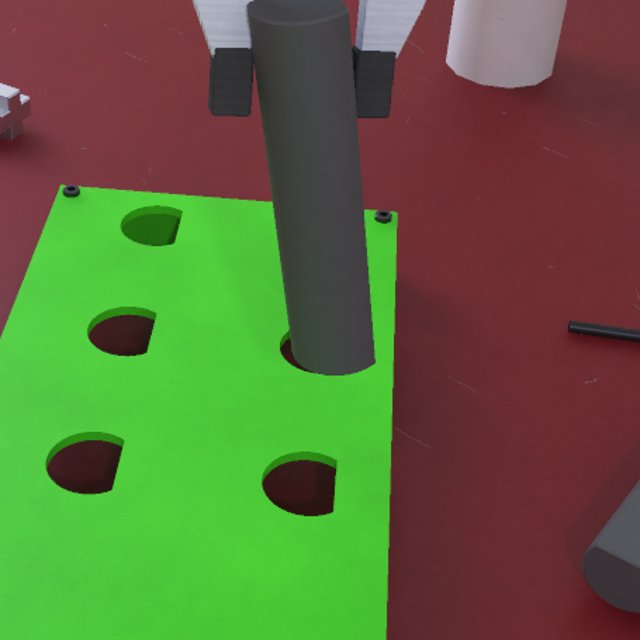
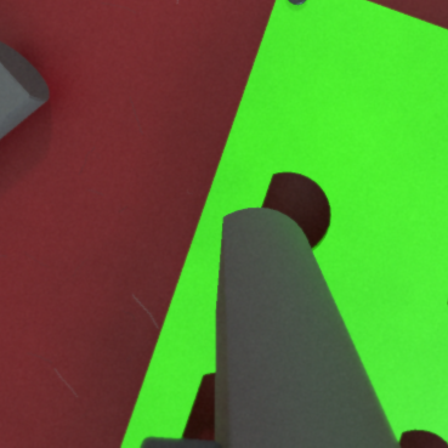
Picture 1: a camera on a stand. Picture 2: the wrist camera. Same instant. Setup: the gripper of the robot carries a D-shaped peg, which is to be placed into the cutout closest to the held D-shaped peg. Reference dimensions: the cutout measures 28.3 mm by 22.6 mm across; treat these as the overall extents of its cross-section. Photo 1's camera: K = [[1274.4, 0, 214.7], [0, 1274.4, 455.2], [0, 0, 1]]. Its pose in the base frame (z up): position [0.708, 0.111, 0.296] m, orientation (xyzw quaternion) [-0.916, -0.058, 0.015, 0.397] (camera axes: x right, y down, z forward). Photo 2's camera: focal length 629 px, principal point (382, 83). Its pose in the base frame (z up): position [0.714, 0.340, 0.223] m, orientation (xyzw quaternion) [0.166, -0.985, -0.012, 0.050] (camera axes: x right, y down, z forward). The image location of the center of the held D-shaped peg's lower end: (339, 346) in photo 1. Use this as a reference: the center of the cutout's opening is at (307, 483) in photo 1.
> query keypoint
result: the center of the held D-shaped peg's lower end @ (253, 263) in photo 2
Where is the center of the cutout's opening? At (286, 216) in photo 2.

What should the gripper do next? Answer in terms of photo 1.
Tilt the D-shaped peg's tail end 9° right, pivoting on its tip. Roll it 14° clockwise, as seen from its tail end. Shift the D-shaped peg 5 mm left and 1 mm away from the camera. Then guide it straight in.
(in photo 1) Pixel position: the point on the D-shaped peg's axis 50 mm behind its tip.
(324, 189)
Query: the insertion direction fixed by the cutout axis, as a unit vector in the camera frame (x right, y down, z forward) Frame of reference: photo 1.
[-0.02, 0.73, 0.68]
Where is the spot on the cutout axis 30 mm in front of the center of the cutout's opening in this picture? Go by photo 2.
(280, 244)
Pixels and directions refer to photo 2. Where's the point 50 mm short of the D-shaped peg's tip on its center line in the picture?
(271, 377)
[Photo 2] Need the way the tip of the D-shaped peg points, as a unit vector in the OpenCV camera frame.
[-0.25, -0.07, 0.96]
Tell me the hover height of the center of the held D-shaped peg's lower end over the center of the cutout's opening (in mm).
55 mm
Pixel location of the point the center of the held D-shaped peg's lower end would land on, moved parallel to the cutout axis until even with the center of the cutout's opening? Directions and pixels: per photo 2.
(272, 207)
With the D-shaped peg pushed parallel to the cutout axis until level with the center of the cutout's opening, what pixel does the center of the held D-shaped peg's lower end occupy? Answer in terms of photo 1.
(324, 487)
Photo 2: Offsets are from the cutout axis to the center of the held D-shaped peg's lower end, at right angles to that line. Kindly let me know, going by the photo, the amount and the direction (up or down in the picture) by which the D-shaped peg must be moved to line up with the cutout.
Down, 3 mm
